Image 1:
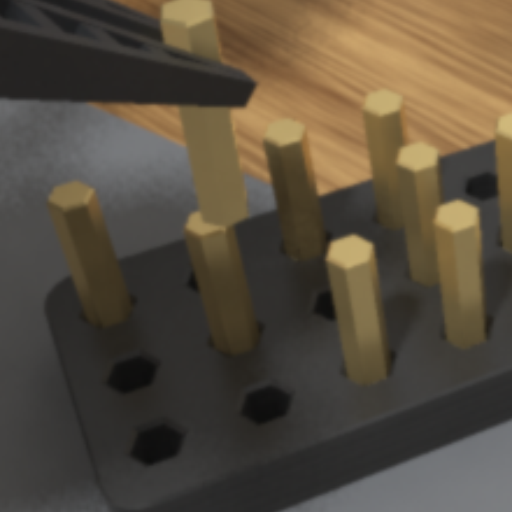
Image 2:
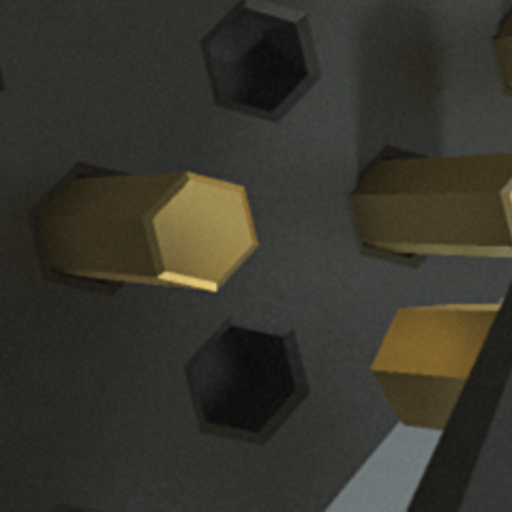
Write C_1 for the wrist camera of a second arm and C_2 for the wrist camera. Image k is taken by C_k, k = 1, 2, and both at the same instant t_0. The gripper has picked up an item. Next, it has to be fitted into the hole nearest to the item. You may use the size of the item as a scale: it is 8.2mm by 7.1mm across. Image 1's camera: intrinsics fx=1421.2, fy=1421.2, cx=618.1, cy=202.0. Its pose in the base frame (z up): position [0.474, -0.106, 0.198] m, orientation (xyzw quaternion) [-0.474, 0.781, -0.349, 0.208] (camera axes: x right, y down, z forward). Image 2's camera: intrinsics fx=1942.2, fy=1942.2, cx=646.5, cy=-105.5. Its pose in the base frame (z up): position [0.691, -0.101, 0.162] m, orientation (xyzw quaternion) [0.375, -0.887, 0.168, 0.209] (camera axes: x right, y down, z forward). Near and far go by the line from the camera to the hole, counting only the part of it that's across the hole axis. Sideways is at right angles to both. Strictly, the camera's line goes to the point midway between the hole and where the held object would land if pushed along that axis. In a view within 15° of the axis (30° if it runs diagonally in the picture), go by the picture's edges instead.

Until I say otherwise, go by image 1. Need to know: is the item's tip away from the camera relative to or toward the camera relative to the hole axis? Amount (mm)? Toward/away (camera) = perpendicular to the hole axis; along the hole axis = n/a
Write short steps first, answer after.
Image 1: tip at [225, 213], hole at [265, 401]
Image 2: tip at [427, 363], hole at [247, 379]
Let g be the gap along the axis, d the offset away from image 1's camera, and s the offset to the right in image 1
s ≈ 1.1 mm
In image 1 it looks 30.1 mm out along the axis: 0.67 g + 0.75 d = 30.1
In image 2 it looks 10.5 mm out along the axis: 0.32 g - 0.76 d + 0.56 s = 10.5
Solving: g = 40.4 mm, d = 4.0 mm
Final answer: away, 4.0 mm
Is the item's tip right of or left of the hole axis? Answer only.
right
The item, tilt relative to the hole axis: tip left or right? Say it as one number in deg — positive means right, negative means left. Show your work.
Tip at [225, 213]
30 mm back along its center line: [195, 55]
If it were straight, that would be at [187, 58]
The difference has a component of 7.7 px right
At about 7.23 px/mm, that's 7.7 / 7.23 = 1.1 mm
Its tail end leans asin(1.1 / 30) = 2° that way, so its tip points left
Final answer: -2
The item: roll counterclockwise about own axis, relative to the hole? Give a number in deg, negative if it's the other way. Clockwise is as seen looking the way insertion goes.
+16
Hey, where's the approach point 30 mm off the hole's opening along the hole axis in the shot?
[234, 279]
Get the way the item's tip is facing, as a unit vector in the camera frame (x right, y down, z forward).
[-0.03, 0.76, 0.65]
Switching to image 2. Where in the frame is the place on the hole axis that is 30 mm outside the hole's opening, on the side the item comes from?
[389, 412]
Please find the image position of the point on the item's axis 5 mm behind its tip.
[461, 366]
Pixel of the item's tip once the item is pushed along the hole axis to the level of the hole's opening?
[227, 330]
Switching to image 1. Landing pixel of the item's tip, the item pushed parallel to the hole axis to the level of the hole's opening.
[267, 382]
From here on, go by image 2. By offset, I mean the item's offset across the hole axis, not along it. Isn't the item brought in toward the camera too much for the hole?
Yes
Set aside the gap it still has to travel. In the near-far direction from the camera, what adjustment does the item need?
Move it farther from the camera.
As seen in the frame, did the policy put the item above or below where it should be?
Above
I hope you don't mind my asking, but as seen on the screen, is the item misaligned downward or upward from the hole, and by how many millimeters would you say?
Upward, 3.5 mm
